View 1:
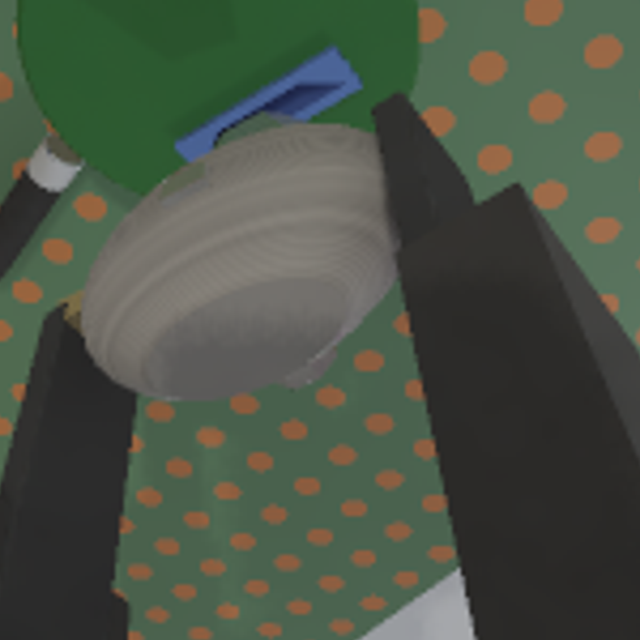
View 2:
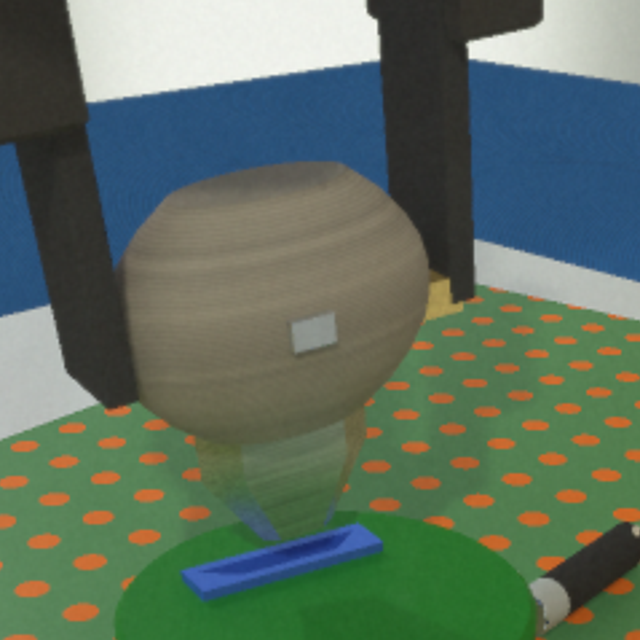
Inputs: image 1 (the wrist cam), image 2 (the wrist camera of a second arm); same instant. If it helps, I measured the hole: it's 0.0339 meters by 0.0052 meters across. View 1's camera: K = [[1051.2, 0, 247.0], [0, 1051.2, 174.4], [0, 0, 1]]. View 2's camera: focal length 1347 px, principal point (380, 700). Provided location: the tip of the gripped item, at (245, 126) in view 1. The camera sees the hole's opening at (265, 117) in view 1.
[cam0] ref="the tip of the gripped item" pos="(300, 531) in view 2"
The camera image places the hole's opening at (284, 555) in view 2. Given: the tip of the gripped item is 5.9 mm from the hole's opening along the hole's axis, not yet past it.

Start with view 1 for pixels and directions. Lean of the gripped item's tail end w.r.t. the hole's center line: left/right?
right
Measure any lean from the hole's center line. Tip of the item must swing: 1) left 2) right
2
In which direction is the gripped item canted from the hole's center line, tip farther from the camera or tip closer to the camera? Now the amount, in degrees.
farther, 5°
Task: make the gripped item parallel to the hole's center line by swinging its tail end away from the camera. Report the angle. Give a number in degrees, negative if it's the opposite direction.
5
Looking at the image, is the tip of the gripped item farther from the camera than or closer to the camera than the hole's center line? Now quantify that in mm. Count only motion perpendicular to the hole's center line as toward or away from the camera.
closer, 1.3 mm
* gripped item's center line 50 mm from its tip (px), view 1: (245, 284)
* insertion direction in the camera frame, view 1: [0.06, -0.57, 0.82]
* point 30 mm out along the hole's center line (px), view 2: (276, 404)
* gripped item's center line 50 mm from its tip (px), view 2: (267, 266)
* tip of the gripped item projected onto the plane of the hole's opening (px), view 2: (301, 560)
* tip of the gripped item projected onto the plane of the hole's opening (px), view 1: (247, 109)
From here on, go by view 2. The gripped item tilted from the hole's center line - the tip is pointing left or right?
right
